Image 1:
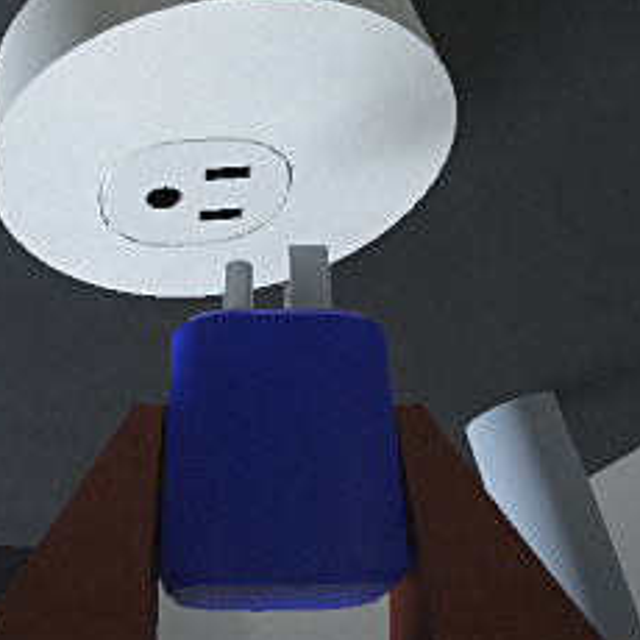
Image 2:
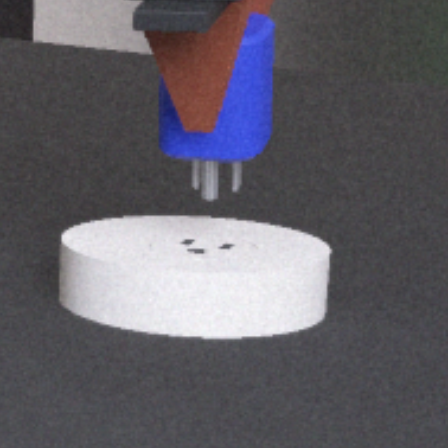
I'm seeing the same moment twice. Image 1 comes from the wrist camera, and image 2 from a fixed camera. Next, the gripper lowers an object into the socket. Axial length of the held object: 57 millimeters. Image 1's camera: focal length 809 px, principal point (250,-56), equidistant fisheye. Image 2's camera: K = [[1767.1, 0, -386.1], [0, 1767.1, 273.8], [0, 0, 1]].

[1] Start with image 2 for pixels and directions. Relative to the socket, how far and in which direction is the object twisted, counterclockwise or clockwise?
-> It's twisted 4.5° counterclockwise.
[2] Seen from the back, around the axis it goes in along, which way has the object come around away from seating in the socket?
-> Counterclockwise
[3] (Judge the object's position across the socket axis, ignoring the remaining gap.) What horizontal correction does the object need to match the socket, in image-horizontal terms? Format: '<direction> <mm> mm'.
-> left 2.5 mm
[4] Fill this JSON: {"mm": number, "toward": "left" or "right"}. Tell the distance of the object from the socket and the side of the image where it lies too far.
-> {"mm": 2.5, "toward": "right"}
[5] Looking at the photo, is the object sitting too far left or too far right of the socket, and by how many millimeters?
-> Too far right, 2.5 mm
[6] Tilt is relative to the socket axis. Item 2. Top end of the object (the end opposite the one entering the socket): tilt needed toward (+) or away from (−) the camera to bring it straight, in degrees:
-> -10.3°
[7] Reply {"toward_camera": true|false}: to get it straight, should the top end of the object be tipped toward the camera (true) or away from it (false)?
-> {"toward_camera": false}
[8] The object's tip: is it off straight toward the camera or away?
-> Away, by 10.3°.
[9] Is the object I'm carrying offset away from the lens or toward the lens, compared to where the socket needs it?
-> It's offset away from the lens.
